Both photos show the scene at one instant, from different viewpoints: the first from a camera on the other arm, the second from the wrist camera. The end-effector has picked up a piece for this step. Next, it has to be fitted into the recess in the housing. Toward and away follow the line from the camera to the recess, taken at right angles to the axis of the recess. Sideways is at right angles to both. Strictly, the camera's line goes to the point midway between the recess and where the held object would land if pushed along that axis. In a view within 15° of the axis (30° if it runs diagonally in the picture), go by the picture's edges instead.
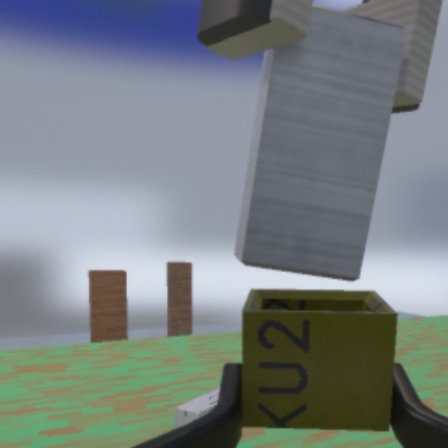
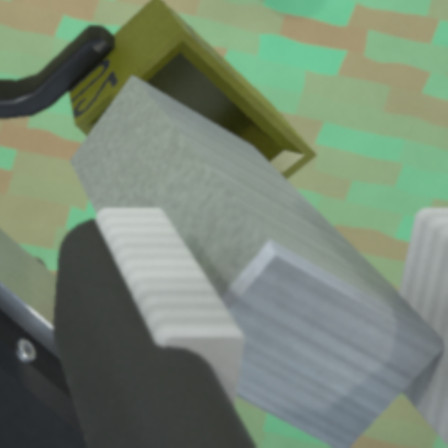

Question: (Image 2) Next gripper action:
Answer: Swing the piece's tail end 7° left and 7° towards the camera, pivoting on its tip. Turn it 11° clockwise, as seen from its tail end. Move the piece 6.1 mm right and 4.1 mm away from the camera. Then push it straight in.
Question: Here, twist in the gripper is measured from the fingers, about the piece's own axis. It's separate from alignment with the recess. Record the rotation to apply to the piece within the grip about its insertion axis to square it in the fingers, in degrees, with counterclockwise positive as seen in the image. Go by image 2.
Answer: +31°
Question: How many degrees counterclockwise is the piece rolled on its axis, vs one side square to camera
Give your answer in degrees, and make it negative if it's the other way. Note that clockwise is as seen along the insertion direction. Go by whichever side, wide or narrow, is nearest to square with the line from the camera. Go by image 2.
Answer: 21
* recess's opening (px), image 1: (315, 299)
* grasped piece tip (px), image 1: (292, 269)
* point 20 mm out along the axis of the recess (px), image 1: (318, 216)
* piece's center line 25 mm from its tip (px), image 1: (310, 158)
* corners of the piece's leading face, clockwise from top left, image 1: (237, 259), (330, 273), (353, 281), (244, 265)
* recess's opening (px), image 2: (193, 140)
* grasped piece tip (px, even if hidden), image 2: (159, 151)
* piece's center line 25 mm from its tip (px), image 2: (217, 228)
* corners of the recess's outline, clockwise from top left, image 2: (102, 125), (181, 55), (287, 154), (205, 221)
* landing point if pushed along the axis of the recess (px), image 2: (152, 133)
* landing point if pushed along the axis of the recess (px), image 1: (291, 303)
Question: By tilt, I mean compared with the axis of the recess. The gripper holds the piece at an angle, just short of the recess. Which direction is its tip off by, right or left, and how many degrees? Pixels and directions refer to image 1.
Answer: Left, 8 degrees
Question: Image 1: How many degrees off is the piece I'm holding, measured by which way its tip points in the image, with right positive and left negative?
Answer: -8°
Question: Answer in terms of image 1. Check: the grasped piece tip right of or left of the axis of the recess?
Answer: left
